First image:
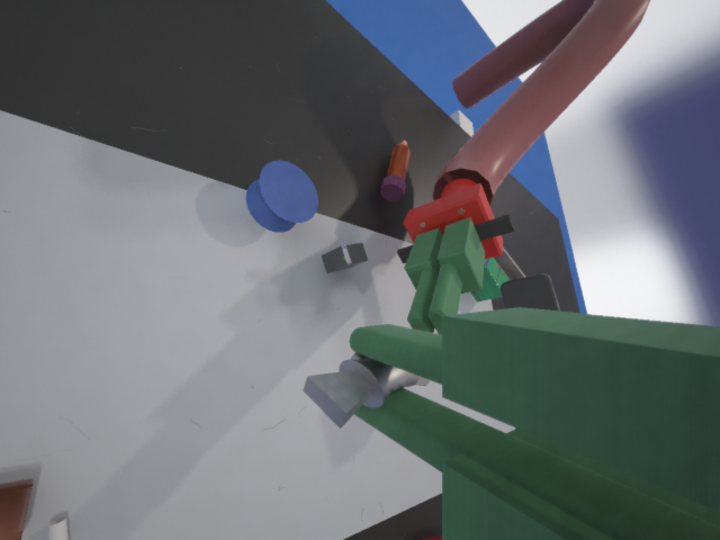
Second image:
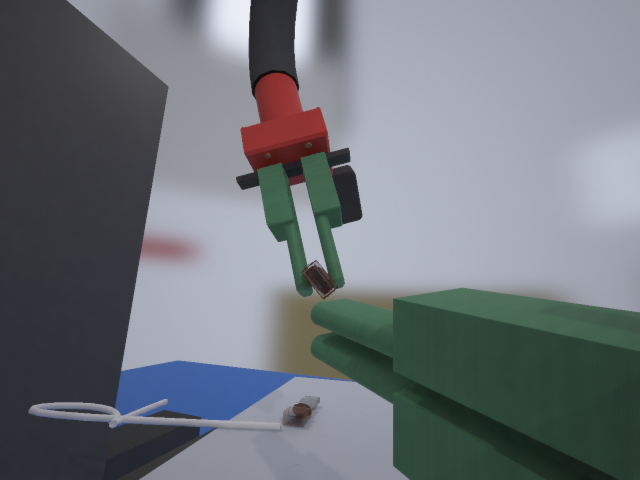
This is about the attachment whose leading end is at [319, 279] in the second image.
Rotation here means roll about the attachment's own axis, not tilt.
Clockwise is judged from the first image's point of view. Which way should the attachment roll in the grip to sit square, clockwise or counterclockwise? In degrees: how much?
Counterclockwise, 26 deg
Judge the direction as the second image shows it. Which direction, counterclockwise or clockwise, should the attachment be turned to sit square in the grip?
Clockwise
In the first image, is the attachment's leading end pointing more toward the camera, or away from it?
Away
